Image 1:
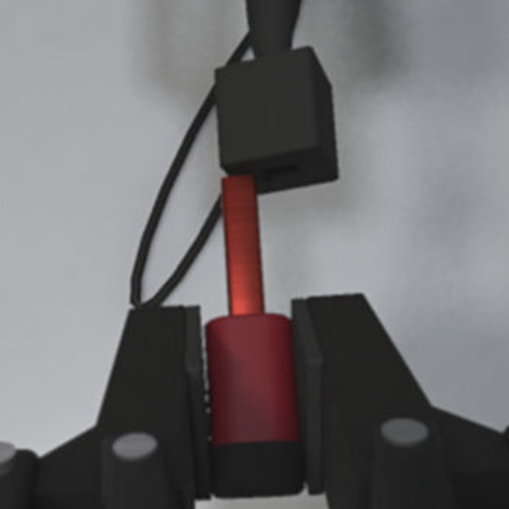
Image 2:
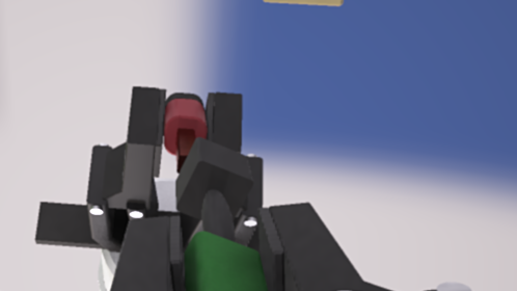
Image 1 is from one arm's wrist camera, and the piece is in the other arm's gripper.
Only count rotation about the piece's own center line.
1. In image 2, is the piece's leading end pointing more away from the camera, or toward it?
Away
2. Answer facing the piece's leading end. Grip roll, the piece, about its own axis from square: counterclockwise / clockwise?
Counterclockwise
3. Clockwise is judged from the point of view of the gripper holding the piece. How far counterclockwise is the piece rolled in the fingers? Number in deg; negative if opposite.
-29.5
